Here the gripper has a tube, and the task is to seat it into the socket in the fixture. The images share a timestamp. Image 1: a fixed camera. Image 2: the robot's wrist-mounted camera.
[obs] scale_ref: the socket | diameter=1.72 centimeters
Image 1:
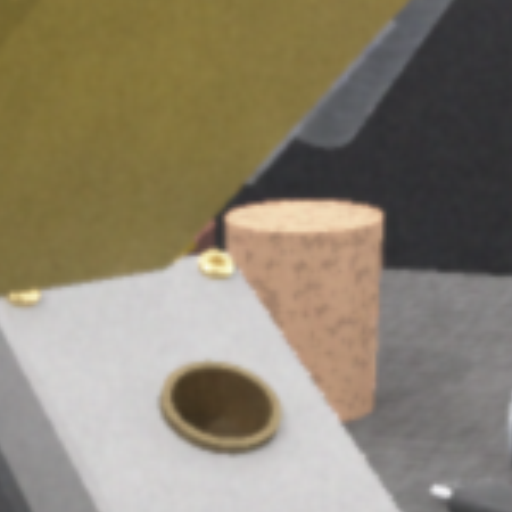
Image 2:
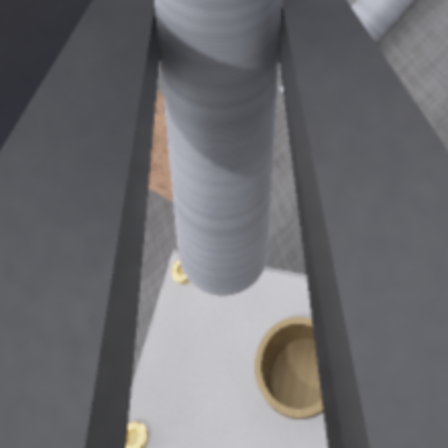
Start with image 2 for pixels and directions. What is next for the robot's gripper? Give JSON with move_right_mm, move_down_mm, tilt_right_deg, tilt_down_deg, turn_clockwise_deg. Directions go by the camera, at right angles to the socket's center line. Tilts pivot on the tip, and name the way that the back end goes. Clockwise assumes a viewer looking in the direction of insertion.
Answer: {"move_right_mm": 0.1, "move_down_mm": 1.1, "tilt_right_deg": -16, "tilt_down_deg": 3, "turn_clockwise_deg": 0}
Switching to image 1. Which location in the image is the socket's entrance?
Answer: [221, 402]
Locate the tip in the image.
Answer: [310, 107]
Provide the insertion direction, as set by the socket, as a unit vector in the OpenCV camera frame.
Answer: [-0.26, 0.87, 0.42]
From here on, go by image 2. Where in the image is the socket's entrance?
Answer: [297, 364]
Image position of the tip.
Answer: [222, 250]
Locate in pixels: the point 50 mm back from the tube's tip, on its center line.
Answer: [219, 69]
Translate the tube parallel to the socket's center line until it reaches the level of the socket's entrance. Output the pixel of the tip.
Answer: [297, 359]
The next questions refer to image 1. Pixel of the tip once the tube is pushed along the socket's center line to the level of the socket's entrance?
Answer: [226, 399]
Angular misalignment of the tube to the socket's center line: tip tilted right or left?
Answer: Left
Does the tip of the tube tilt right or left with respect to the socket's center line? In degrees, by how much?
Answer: Left, 14.7°
